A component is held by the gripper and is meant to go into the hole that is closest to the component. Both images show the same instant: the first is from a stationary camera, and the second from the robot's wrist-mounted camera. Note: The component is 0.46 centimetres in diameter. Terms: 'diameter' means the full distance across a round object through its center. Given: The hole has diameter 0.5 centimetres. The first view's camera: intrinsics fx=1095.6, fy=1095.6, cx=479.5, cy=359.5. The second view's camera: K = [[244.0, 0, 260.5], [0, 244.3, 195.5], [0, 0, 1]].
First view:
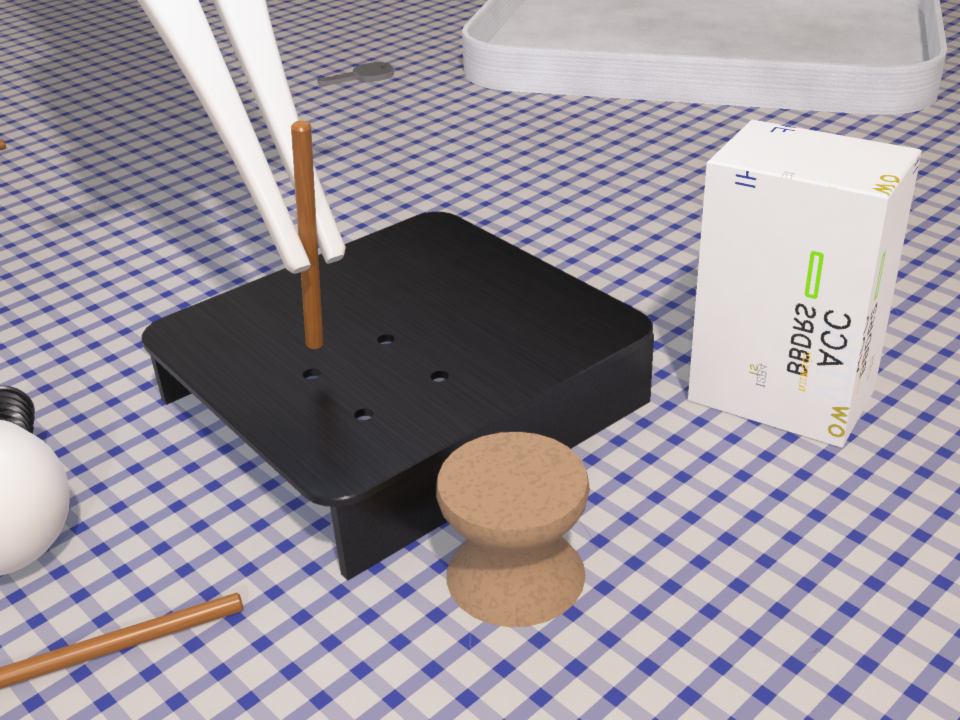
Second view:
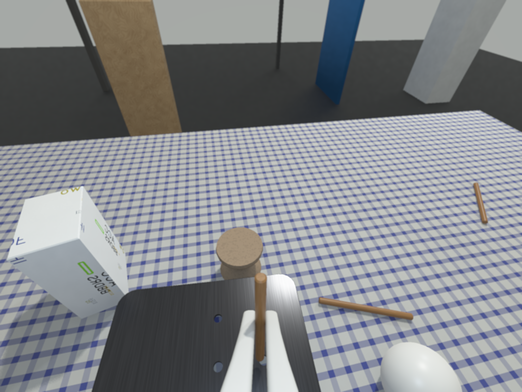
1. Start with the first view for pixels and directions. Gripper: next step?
Tilt the component's tail end 3.9 deg left and 7.9 deg farther from the camera, pivoting on its leading end. Shift the component 1.9 mm left and 1.2 mm closer to the camera. Then guide it straight in.
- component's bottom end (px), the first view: [314, 344]
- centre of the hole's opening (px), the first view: [311, 373]
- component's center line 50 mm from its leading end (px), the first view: [304, 184]
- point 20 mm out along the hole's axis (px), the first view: [301, 310]
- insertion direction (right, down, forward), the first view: [0.04, 0.82, 0.56]
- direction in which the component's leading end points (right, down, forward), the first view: [-0.05, 0.75, 0.66]
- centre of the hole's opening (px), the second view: [263, 360]
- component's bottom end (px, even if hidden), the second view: [259, 357]
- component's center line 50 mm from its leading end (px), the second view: [260, 301]
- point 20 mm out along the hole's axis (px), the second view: [265, 349]
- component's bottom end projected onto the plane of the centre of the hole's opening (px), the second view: [259, 361]
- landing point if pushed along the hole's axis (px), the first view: [318, 370]
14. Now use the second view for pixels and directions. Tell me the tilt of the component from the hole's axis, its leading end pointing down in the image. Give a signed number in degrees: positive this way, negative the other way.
8.7
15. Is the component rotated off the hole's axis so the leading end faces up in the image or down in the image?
down
